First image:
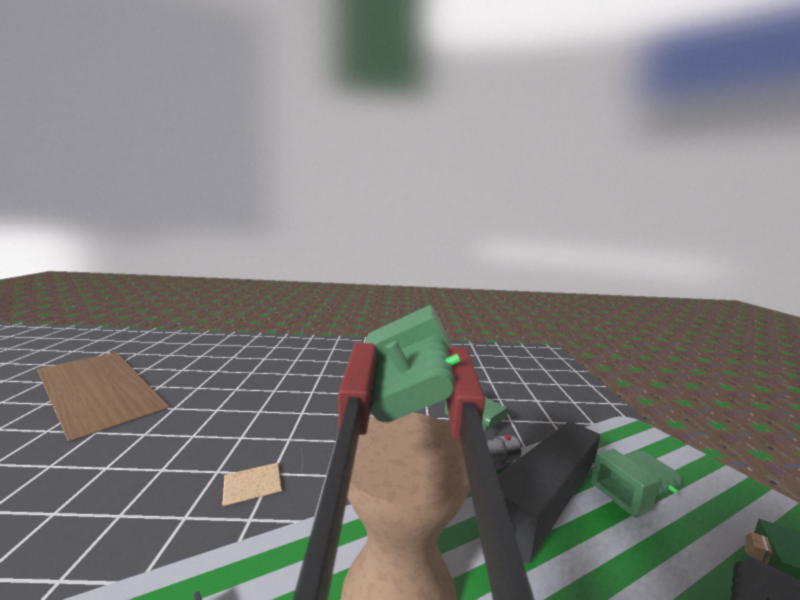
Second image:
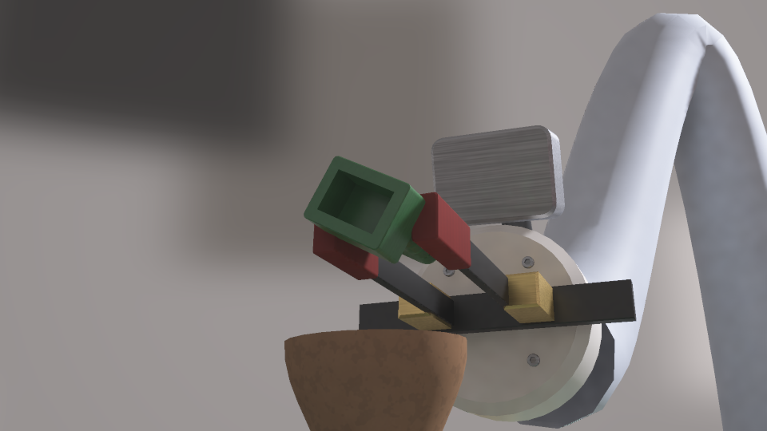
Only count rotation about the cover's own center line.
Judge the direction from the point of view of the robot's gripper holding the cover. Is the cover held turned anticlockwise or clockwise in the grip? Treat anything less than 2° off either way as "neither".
Anticlockwise

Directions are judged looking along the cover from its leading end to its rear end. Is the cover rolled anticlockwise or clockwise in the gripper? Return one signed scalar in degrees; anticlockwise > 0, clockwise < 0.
-29

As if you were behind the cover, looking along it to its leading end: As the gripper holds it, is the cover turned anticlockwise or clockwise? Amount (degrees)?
29° anticlockwise

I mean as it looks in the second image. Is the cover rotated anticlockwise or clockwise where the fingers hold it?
Clockwise
